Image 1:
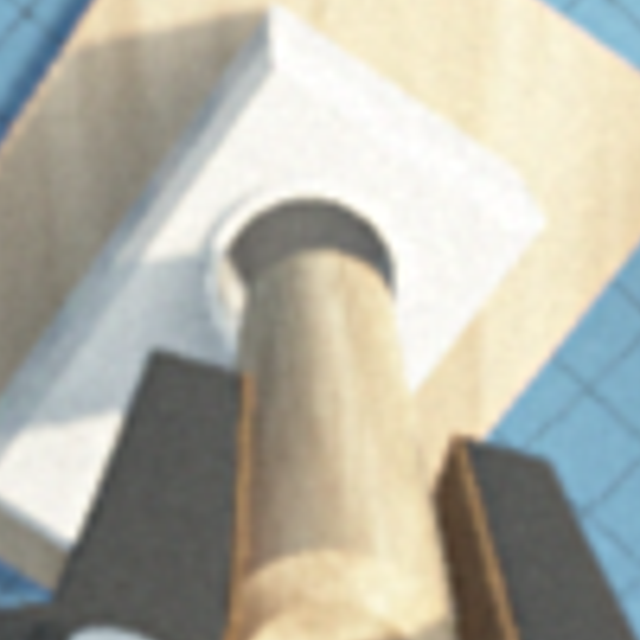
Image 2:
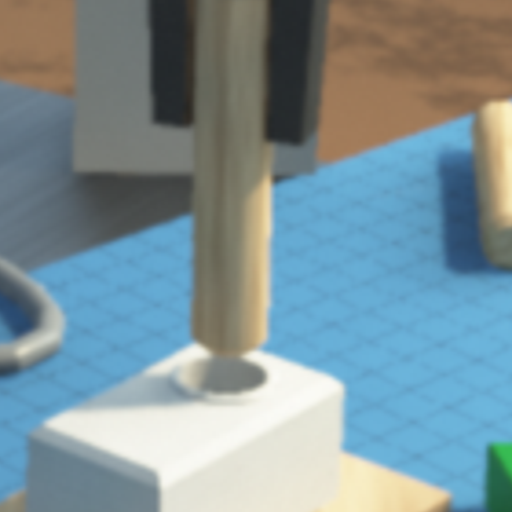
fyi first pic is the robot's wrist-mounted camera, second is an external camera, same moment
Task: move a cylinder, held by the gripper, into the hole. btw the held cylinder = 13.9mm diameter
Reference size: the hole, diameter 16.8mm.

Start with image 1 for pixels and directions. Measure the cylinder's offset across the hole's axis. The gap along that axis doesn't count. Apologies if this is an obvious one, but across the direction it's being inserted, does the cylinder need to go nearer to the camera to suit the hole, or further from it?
nearer

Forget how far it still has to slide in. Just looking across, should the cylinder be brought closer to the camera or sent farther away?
closer
